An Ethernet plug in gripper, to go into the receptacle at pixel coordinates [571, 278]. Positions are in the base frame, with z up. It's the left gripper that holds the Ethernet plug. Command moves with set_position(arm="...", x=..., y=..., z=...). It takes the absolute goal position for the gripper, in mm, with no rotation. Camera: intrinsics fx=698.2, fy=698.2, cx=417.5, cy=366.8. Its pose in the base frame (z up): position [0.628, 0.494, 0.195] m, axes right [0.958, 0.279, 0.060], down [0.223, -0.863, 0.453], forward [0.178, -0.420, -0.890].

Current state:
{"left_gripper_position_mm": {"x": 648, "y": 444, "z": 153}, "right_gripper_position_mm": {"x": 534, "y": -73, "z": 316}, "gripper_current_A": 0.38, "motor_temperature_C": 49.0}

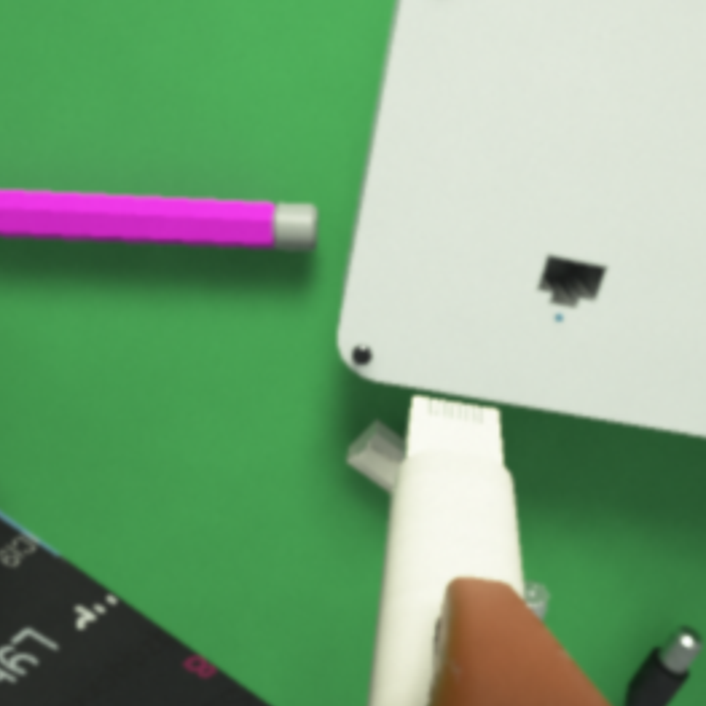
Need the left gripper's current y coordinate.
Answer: 444 mm
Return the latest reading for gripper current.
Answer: 0.38 A
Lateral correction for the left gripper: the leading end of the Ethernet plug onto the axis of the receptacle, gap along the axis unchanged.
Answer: set_position(arm="left", x=674, y=456, z=153)
